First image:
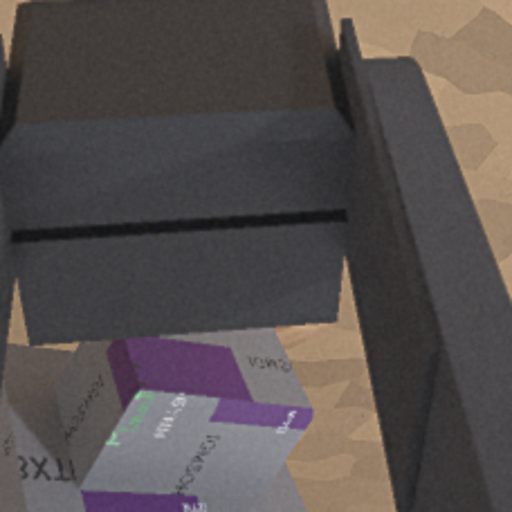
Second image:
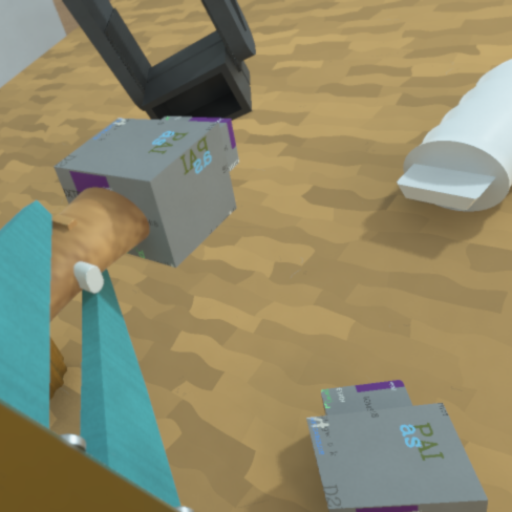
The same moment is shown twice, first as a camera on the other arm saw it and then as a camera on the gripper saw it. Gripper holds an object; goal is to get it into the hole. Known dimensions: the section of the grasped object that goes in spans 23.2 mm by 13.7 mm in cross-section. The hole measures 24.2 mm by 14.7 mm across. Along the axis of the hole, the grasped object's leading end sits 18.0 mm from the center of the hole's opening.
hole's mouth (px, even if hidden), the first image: (182, 251)
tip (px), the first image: (212, 353)
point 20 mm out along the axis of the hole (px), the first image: (187, 365)
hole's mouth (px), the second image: (195, 108)
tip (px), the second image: (202, 137)
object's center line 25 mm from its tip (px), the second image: (150, 182)
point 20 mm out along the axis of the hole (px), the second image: (193, 145)
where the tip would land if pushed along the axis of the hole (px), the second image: (204, 104)
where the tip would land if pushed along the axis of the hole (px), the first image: (211, 249)
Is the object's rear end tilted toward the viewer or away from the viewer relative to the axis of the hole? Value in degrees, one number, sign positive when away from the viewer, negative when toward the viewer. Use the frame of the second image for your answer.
+1
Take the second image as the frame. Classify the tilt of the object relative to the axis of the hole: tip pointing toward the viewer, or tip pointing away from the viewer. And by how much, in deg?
1 degree toward
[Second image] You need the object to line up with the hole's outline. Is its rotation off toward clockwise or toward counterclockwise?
It's off toward clockwise.
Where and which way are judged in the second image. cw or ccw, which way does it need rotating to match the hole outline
ccw
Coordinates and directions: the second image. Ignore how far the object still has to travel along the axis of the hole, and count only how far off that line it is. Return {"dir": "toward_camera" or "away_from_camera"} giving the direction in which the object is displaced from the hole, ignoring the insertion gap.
{"dir": "toward_camera"}
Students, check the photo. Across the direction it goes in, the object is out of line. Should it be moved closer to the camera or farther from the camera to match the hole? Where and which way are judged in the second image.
Farther
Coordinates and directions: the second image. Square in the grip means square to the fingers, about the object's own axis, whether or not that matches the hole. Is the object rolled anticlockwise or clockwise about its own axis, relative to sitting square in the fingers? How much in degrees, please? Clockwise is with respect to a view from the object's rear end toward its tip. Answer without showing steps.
6 degrees clockwise
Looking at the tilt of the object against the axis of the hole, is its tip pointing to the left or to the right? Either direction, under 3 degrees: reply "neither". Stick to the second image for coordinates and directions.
right
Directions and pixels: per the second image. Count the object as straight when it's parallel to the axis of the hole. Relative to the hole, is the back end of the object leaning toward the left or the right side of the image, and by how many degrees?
Toward the left side, 33 degrees
